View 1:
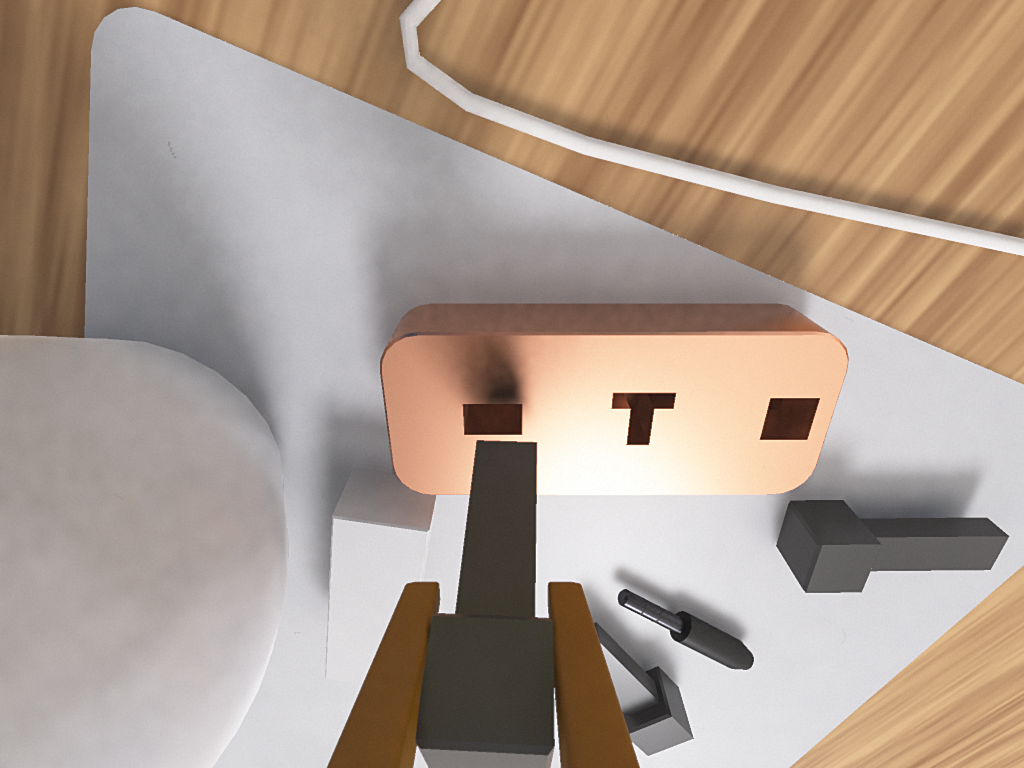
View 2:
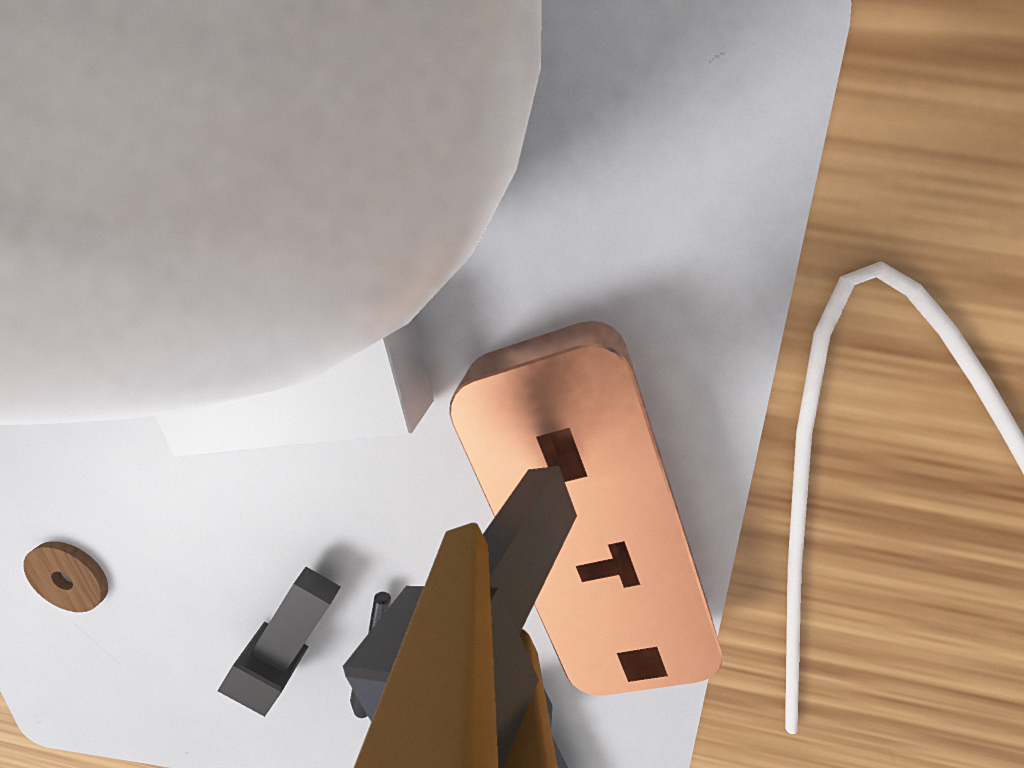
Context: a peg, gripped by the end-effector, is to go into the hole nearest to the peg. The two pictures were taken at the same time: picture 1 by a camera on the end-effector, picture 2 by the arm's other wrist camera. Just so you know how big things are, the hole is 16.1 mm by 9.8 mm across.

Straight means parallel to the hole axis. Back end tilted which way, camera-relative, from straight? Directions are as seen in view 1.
Away from the camera.
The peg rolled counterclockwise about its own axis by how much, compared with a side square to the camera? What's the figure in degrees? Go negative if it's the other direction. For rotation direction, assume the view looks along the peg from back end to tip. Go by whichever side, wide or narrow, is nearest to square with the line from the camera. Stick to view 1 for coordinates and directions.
3.2
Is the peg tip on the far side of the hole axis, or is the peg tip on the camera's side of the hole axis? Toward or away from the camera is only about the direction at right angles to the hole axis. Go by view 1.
far side
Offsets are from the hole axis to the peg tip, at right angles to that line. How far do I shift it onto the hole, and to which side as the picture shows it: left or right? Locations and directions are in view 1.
4 mm to the left
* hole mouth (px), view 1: (492, 419)
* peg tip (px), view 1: (507, 452)
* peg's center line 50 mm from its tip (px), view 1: (493, 660)
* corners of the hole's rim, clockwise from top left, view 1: (462, 404), (522, 403), (522, 434), (464, 434)
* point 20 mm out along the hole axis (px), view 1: (490, 463)
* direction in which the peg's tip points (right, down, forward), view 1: [0.05, -0.68, 0.73]
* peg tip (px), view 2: (552, 492)
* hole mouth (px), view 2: (562, 456)
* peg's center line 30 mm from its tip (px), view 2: (506, 570)
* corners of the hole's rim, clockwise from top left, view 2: (535, 436), (569, 427), (587, 476), (554, 484)
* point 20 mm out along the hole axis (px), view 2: (558, 497)
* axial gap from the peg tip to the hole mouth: 11 mm
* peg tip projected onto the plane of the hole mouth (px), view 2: (554, 471)
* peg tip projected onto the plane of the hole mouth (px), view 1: (507, 430)
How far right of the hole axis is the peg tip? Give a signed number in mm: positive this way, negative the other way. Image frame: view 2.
-2
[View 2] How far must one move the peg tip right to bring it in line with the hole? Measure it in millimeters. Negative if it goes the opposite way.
2
